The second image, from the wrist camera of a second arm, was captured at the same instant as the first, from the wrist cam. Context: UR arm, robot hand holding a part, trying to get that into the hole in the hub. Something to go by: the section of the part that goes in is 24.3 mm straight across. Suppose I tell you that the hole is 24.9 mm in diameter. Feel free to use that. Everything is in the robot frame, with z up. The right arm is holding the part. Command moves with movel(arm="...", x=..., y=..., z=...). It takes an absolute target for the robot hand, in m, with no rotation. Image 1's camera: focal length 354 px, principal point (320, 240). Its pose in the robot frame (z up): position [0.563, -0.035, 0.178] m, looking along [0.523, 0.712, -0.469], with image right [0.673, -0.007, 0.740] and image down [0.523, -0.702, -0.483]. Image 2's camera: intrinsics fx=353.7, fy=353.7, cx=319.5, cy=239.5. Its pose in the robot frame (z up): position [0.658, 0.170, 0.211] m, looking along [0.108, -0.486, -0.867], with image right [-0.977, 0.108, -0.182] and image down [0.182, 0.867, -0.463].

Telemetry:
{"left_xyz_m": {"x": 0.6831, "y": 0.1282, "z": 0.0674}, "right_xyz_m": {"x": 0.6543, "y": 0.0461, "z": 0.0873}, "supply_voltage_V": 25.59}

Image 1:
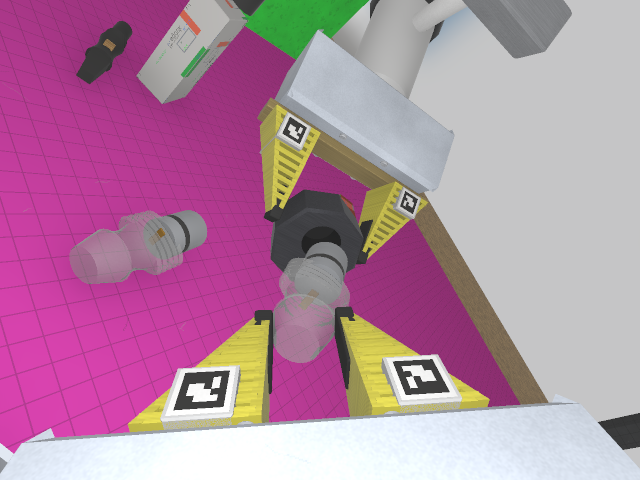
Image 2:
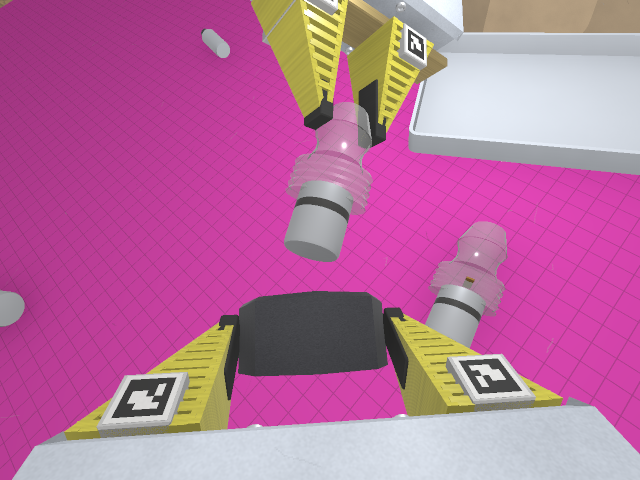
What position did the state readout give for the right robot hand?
{"x": 0.6543, "y": 0.0461, "z": 0.0873}
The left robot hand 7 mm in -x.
movel(arm="left", x=0.6761, y=0.1282, z=0.0674)
